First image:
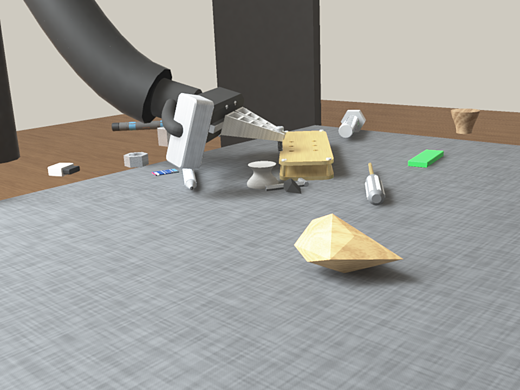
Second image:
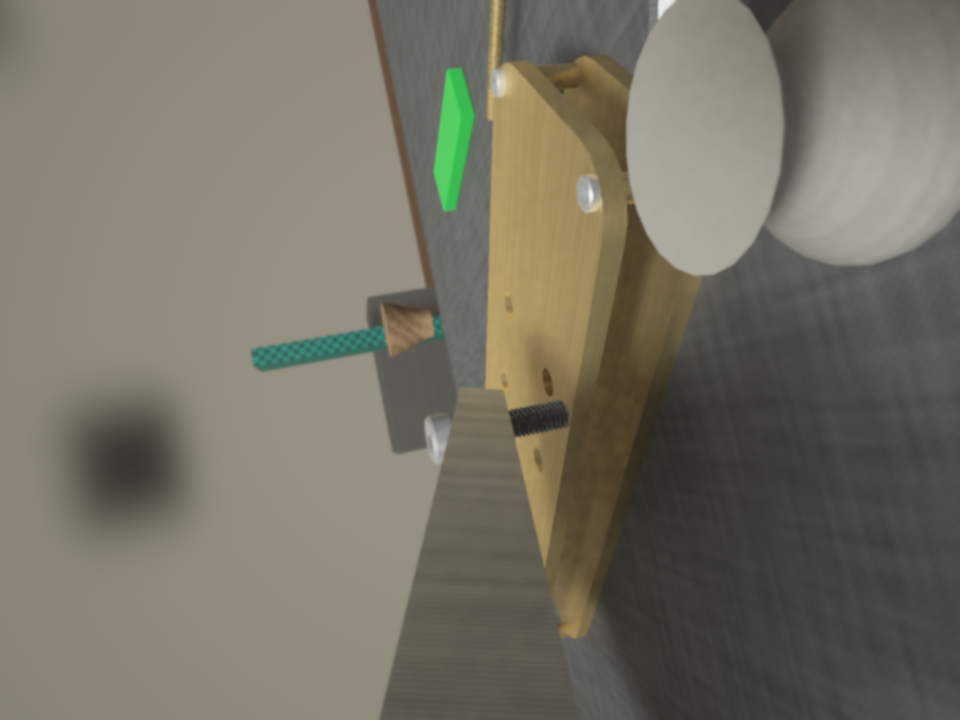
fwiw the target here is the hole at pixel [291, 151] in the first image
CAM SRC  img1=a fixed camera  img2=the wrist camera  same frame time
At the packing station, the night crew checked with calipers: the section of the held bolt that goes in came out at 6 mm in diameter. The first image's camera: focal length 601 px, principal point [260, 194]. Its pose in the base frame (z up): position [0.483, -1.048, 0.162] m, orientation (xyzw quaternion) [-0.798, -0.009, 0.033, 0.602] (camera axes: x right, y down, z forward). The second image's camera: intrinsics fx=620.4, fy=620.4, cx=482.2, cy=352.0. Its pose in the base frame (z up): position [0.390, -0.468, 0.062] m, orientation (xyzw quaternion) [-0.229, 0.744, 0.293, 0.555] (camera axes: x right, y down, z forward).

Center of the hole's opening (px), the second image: [547, 382]
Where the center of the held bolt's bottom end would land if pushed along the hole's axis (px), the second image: [571, 412]

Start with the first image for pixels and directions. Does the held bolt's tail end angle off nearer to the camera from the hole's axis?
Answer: Yes

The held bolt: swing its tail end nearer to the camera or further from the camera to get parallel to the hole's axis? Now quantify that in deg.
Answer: 2.2 deg further

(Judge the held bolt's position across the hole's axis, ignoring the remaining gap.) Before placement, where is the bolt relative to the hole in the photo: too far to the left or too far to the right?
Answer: It's too far to the left.

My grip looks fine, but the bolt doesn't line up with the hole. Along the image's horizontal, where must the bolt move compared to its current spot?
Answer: To the right of it.
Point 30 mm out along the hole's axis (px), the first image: [290, 125]
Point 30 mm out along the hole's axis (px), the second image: [413, 409]
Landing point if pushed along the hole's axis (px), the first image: [280, 152]

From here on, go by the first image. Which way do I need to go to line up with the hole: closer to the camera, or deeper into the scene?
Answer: Deeper into the scene.
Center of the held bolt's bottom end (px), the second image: [564, 413]
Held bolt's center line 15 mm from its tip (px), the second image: [493, 427]
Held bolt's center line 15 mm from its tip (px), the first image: [279, 138]
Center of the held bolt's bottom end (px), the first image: [280, 150]
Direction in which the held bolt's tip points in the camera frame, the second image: [0.96, -0.16, 0.25]
